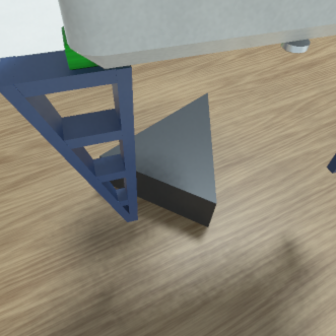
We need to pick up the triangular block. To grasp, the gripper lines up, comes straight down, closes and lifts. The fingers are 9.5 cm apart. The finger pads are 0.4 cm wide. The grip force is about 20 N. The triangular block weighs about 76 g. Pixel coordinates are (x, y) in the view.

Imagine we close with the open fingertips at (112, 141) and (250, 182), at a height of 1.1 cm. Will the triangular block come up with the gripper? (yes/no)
yes
